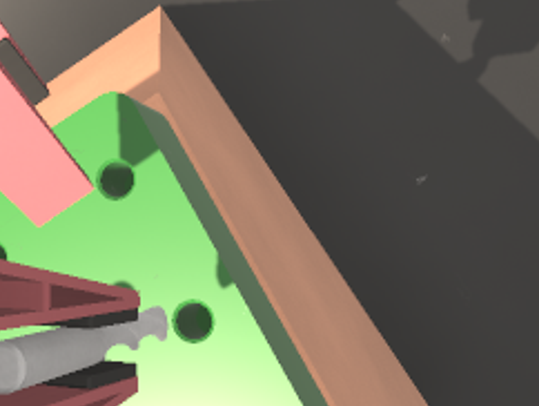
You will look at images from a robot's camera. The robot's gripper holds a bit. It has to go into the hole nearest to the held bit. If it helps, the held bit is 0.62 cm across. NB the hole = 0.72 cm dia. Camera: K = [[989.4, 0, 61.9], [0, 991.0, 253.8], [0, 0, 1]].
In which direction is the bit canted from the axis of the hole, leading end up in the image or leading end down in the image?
up

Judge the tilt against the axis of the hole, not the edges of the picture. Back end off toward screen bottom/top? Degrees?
Toward screen bottom, 2°

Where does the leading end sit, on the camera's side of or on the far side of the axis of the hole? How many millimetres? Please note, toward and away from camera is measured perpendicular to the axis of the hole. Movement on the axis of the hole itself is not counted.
far side, 0.3 mm
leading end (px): (160, 323)
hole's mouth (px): (193, 321)
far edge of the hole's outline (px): (175, 324)
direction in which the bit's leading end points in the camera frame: [0.38, -0.02, 0.92]
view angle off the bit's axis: 18 degrees
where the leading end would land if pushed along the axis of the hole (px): (191, 318)
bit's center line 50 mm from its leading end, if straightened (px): (46, 341)
